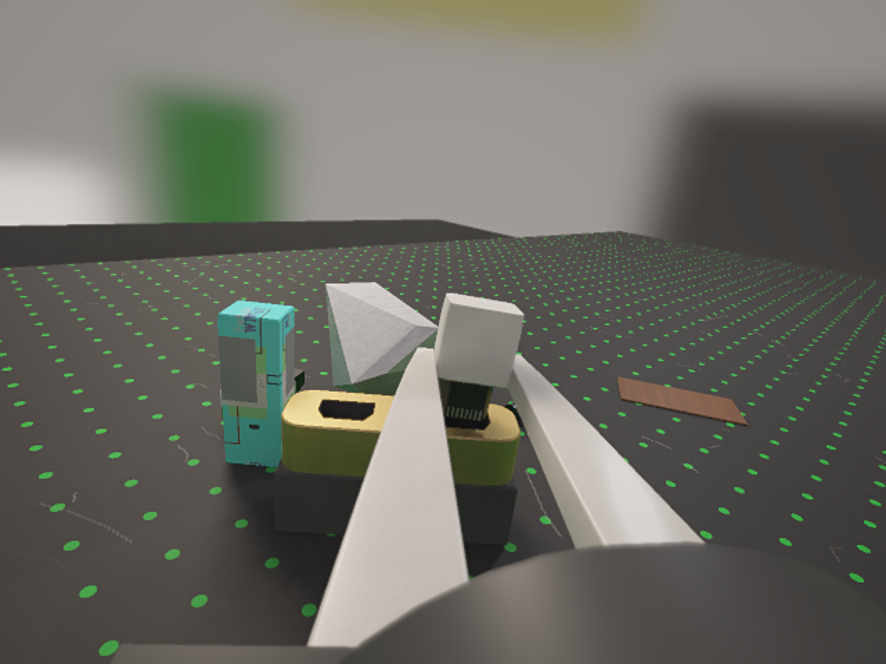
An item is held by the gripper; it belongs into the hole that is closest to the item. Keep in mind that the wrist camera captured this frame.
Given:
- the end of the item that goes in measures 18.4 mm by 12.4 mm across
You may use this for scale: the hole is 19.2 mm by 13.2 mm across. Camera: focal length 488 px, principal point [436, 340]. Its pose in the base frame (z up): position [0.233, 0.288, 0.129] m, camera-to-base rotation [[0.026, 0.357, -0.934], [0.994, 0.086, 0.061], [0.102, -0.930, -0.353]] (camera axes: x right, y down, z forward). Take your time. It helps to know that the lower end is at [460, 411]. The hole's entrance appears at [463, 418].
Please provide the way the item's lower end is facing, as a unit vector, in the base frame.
[0.07, -0.08, -0.99]
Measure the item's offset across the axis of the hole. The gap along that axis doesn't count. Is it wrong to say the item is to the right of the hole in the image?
Yes
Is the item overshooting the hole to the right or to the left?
left
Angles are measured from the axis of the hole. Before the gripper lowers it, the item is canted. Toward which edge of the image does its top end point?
Right
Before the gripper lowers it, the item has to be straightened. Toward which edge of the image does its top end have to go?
Left
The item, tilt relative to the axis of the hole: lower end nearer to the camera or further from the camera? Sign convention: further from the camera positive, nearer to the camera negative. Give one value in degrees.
-5.0
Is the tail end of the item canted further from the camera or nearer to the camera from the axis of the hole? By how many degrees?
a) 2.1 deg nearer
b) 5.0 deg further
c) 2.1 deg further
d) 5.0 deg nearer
b
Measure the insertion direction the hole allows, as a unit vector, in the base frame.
[0.00, 0.00, -1.00]
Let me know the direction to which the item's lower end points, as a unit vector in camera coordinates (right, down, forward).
[-0.18, 0.94, 0.28]
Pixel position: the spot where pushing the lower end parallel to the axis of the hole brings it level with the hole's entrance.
[459, 417]
